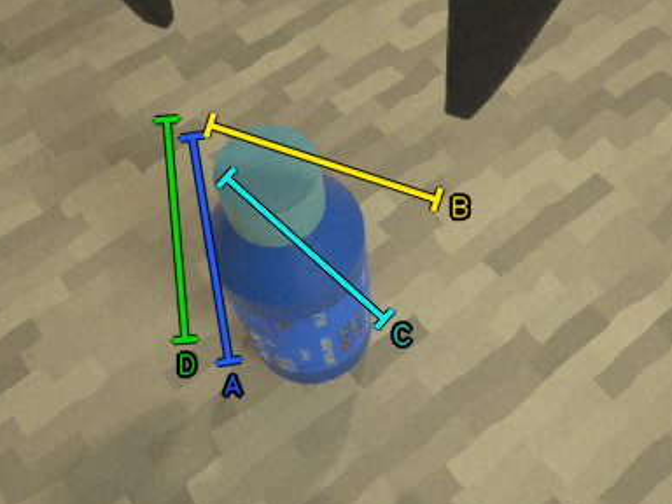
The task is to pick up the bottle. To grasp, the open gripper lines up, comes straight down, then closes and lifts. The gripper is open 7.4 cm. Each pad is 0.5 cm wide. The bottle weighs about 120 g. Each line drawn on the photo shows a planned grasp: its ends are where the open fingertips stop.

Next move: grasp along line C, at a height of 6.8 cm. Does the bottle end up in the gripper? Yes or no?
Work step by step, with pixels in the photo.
Open fingertips: (226, 177) and (384, 319)
Way in: clear.
The fingers overlap it by 4.5 cm from their tips.
Width at the pads: 4.8 cm
Once gripped, the pads press on it head-on.
Weight: about 120 g
Center of mass: (297, 275), 0.4 cm horizontally from the middle of where it's gripped
The pads can hold that.
Answer: Yes
